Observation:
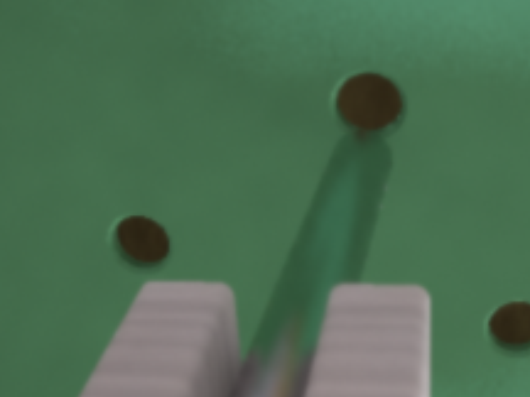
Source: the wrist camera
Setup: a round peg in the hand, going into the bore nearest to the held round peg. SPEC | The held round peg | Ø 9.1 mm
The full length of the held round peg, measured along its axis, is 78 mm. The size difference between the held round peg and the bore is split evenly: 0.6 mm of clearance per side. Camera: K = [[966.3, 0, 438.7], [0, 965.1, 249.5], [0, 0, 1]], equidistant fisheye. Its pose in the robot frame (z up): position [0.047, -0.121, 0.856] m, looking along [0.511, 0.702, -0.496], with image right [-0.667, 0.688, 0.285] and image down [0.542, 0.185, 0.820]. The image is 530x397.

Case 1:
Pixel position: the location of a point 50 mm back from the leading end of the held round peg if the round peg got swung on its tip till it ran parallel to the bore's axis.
(318, 339)

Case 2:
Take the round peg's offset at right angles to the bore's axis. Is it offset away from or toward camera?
Away

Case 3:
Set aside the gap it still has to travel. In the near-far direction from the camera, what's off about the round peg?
It's too far from the camera.

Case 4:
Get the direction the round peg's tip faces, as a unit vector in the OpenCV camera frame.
[0.06, -0.46, 0.89]

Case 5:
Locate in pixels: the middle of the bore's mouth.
(368, 105)

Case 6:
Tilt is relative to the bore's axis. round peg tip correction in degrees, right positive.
-2

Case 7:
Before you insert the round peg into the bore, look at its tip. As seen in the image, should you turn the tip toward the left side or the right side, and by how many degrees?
The left side, 2 degrees

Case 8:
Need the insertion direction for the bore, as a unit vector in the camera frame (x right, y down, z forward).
[0.02, -0.46, 0.89]

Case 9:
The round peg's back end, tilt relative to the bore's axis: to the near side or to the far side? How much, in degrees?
Far side, 1 deg

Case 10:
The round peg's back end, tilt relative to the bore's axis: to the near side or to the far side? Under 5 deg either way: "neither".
neither

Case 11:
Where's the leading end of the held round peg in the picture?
(363, 157)

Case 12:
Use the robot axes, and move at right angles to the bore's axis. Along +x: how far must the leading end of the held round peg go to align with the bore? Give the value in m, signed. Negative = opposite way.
-0.0039

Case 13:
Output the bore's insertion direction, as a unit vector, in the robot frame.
[0.19, 0.55, -0.81]

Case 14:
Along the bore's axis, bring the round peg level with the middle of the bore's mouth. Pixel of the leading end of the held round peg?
(368, 137)

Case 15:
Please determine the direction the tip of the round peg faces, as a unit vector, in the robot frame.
[0.16, 0.58, -0.80]
